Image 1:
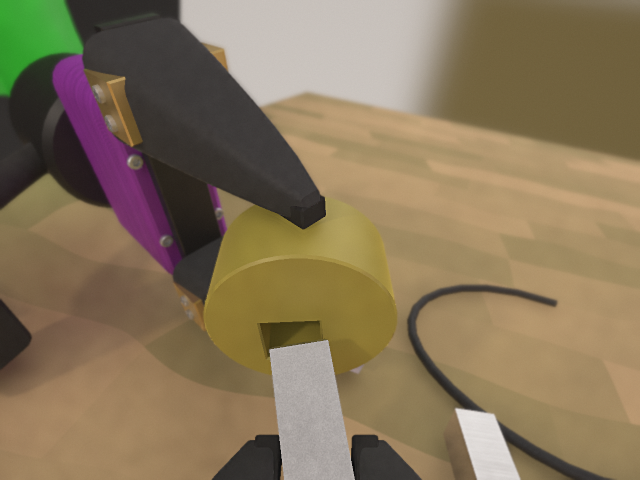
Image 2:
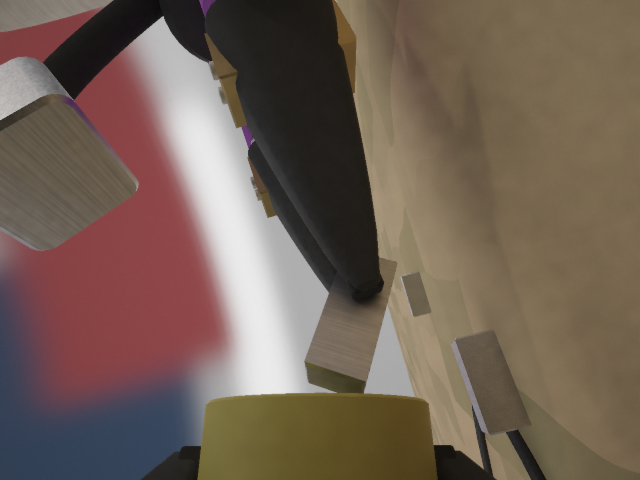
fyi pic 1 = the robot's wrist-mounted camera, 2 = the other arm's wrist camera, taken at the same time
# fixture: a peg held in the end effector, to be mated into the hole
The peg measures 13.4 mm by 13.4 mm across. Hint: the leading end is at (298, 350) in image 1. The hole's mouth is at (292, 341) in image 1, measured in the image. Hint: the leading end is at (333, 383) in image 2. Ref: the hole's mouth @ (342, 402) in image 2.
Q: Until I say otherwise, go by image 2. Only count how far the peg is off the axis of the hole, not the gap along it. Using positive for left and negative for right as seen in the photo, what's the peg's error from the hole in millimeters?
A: +1.8 mm
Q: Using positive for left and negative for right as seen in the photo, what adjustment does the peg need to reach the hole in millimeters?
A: -1.8 mm
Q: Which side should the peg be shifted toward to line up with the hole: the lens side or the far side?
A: the lens side
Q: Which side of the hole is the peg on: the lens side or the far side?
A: the far side
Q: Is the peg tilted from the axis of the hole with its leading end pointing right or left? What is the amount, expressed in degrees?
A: left, 19°
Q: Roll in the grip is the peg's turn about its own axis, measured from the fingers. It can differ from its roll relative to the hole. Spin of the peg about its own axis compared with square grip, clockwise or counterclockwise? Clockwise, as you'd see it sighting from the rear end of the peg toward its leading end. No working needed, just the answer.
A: clockwise
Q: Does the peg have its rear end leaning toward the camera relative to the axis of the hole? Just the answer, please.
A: no
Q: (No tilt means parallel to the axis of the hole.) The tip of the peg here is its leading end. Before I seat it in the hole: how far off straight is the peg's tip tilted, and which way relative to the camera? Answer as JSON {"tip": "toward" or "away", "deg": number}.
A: {"tip": "toward", "deg": 10}
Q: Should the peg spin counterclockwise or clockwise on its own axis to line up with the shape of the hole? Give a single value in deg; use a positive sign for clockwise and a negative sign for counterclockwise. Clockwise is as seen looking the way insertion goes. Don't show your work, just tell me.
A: -3
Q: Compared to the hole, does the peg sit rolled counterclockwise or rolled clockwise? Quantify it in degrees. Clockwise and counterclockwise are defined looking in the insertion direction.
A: clockwise, 3°
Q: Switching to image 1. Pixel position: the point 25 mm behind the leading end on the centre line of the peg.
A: (316, 467)
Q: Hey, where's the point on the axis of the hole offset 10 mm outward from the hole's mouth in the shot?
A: (290, 377)
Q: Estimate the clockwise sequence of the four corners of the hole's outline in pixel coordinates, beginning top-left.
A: (259, 324), (319, 322), (322, 356), (267, 358)
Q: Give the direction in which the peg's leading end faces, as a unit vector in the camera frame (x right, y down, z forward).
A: [-0.17, -0.85, 0.50]
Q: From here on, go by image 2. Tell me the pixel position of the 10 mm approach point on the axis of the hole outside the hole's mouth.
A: (341, 354)
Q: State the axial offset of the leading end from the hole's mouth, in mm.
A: 4.0 mm
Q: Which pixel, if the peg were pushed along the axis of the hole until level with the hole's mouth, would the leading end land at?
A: (334, 403)
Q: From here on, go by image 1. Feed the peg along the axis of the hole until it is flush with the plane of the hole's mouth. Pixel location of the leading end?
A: (299, 336)
